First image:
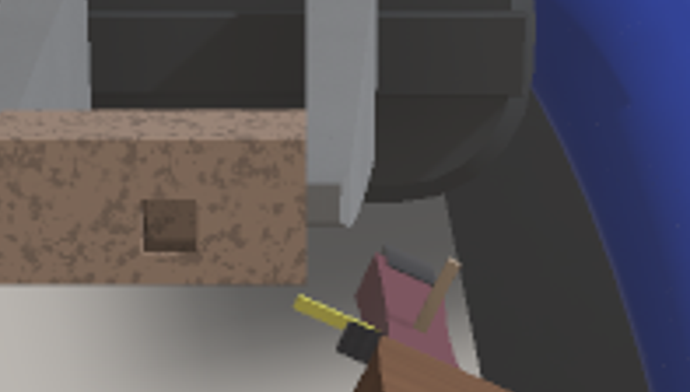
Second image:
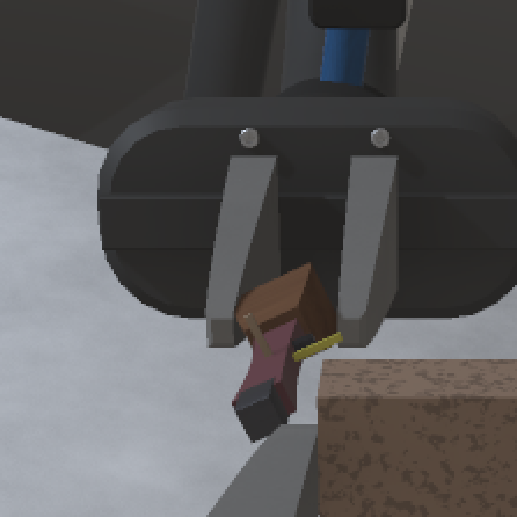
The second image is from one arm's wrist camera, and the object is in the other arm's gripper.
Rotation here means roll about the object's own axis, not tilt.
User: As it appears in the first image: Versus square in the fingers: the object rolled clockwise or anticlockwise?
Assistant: clockwise

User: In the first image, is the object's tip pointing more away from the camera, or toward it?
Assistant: away

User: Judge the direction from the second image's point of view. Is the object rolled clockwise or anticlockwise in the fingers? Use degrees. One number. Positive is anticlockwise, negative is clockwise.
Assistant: 25
